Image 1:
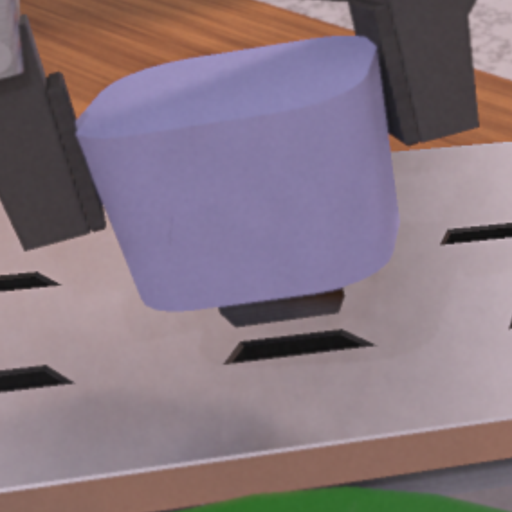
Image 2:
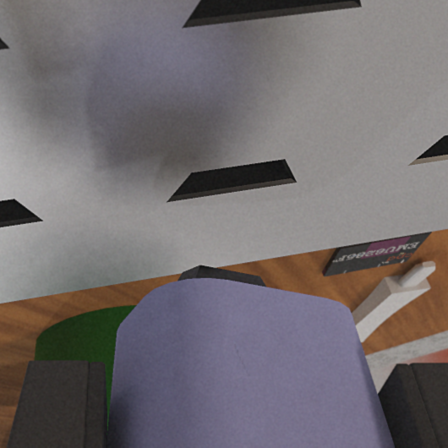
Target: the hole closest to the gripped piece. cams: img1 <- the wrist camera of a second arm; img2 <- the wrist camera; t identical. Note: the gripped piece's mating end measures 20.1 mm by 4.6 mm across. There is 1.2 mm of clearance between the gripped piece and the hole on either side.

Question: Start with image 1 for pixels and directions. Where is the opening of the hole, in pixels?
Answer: [296, 345]
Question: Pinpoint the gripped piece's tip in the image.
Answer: [288, 315]
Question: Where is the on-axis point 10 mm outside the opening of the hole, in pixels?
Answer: [293, 291]
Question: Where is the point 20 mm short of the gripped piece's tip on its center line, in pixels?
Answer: [258, 199]
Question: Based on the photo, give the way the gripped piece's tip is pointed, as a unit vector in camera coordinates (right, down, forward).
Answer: [0.17, 0.89, 0.43]
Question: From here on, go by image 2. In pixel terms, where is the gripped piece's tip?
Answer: [225, 274]
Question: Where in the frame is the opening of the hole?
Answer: [235, 179]
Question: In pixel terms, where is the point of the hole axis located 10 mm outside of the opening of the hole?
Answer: [251, 223]
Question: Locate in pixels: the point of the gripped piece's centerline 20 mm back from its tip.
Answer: [236, 379]
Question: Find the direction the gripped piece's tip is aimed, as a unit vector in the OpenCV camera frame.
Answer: [0.00, -0.77, 0.64]
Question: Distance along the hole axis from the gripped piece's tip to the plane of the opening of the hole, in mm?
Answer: 12.1 mm
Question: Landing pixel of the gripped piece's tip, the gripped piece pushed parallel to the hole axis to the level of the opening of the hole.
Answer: [209, 222]
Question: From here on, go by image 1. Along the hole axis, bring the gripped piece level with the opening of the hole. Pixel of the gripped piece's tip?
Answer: [292, 383]
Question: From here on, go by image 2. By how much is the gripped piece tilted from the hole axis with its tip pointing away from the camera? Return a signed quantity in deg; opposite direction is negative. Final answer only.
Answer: 4
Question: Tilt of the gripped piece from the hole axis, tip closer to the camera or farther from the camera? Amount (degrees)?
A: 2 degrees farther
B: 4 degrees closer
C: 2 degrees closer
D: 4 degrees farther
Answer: D
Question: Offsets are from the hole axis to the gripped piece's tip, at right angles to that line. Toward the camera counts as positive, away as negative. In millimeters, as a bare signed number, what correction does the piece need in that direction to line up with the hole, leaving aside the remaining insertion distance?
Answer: 12.7
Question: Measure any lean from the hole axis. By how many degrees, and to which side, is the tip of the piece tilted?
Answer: 10° to the right
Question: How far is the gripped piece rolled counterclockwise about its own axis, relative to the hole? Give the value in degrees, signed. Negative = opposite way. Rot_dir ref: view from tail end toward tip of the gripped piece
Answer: -20
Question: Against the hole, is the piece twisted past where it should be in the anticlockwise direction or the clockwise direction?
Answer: clockwise
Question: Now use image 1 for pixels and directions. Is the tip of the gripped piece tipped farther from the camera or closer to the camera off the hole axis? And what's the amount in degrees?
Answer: 1 degree farther
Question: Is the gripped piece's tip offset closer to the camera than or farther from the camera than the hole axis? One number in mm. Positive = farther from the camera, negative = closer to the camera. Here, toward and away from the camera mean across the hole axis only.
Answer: -14.7
